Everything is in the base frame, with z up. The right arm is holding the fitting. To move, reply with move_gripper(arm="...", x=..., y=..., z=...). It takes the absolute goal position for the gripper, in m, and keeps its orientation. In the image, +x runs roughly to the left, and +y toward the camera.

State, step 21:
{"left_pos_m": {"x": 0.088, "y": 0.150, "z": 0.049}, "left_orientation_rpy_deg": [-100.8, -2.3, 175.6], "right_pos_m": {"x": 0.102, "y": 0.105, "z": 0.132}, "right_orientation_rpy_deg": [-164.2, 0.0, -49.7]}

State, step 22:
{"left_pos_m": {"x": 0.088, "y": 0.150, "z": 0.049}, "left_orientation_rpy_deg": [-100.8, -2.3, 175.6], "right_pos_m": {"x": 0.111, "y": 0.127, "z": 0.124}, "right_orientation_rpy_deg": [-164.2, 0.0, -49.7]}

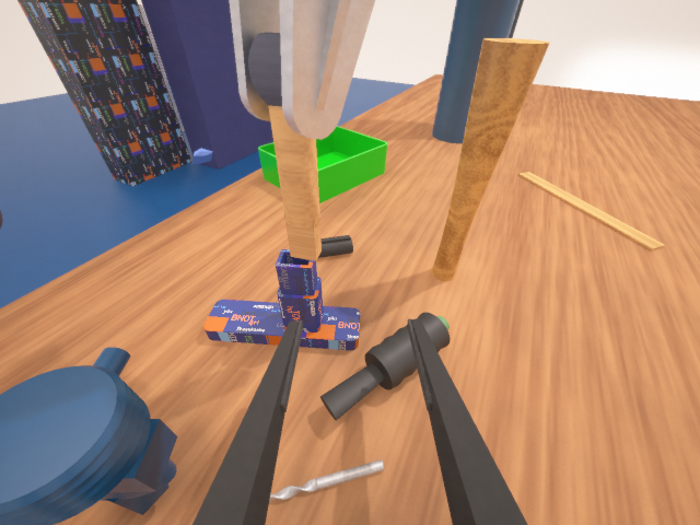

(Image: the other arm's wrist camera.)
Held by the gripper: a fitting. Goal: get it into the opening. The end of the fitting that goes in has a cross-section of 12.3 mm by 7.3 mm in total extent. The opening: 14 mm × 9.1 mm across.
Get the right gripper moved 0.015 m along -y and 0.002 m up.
move_gripper(arm="right", x=0.111, y=0.112, z=0.126)

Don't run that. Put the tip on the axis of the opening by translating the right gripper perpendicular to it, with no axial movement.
move_gripper(arm="right", x=0.117, y=0.119, z=0.124)
